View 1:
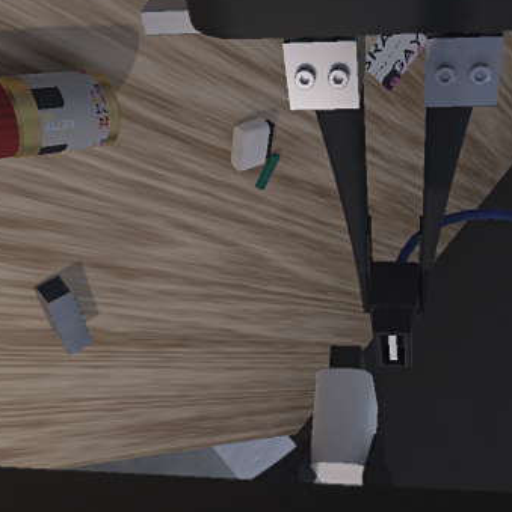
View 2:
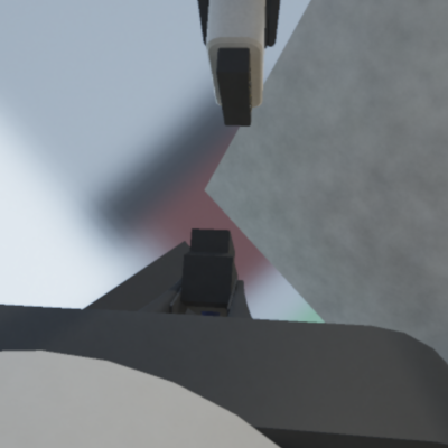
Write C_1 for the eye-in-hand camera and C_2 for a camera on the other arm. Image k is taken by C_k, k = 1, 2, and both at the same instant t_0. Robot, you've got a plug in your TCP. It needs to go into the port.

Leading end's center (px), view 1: [350, 365]
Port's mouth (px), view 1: [392, 350]
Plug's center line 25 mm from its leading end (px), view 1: [344, 463]
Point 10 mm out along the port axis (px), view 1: [391, 379]
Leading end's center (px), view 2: [235, 102]
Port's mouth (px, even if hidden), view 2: [215, 241]
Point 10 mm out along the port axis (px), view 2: [217, 212]
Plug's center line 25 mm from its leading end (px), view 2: [240, 13]
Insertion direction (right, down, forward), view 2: [-0.07, 0.97, -0.21]
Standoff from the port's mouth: 23.7 mm
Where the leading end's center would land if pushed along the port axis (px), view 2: [229, 193]
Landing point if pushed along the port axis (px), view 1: [356, 279]
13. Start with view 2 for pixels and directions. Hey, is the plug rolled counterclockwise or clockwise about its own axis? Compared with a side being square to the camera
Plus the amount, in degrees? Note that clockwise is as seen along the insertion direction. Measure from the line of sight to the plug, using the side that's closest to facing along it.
Clockwise, 4 deg
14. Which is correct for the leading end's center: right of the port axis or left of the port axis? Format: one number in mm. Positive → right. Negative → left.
3.2
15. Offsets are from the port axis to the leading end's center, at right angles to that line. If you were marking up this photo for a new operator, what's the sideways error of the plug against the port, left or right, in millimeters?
Right, 3.2 mm
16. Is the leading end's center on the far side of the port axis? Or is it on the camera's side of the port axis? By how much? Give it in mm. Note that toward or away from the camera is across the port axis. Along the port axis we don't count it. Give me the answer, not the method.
Camera's side, 52.5 mm
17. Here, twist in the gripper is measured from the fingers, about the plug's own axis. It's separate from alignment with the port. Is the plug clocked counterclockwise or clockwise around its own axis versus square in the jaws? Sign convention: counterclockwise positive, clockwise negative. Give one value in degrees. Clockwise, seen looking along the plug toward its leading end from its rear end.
0
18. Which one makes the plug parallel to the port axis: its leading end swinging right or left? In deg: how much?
0 deg
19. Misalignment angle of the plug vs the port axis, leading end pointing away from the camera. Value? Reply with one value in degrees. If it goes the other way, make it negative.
0
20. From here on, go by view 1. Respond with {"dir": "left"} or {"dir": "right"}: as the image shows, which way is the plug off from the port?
{"dir": "left"}
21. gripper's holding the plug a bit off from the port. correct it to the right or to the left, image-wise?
to the right
